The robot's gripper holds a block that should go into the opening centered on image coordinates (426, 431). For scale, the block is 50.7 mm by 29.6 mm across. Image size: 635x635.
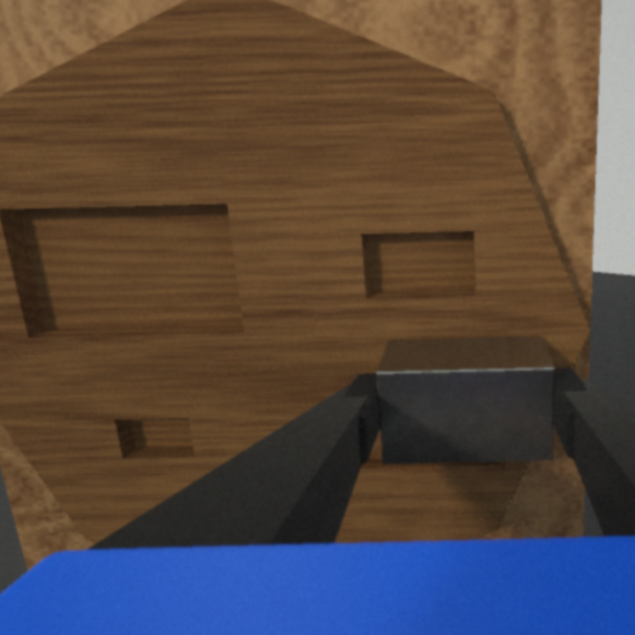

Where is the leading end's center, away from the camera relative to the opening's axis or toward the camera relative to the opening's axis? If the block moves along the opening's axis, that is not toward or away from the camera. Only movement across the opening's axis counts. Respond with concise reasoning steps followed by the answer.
Leading end at (465, 378), opening at (426, 431)
Gap along the axis ≈ 1.3 mm
Pushed straight in, it lands at (465, 377)
Its miss has a component of 56.3 px toward the camera
Scale that way ≈ 2.64 px/mm
Offset = 56.3 / 2.64 = 21.3 mm
Final answer: Toward

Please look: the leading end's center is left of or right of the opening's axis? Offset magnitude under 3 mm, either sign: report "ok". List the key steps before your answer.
Leading end at (465, 378), opening at (426, 431)
Gap along the axis ≈ 1.3 mm
Pushed straight in, it lands at (465, 377)
Its miss has a component of 35.5 px right
Scale that way ≈ 2.88 px/mm
Offset = 35.5 / 2.88 = 12.3 mm
Final answer: Right

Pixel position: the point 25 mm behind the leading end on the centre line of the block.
(466, 412)

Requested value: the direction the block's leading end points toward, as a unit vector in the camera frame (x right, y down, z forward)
[-0.01, -0.25, 0.97]

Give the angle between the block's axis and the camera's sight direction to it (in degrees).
23°

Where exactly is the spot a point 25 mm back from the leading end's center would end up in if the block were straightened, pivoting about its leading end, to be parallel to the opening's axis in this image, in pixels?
(466, 412)
